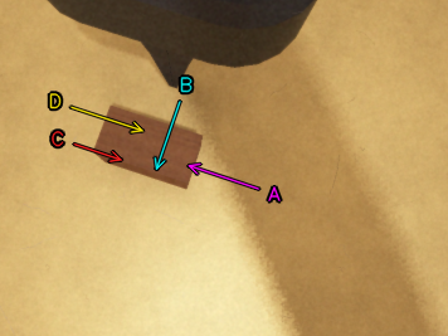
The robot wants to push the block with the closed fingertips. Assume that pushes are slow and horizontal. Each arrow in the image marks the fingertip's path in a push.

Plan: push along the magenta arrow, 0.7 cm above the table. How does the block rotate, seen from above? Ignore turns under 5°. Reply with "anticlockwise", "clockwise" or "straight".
straight
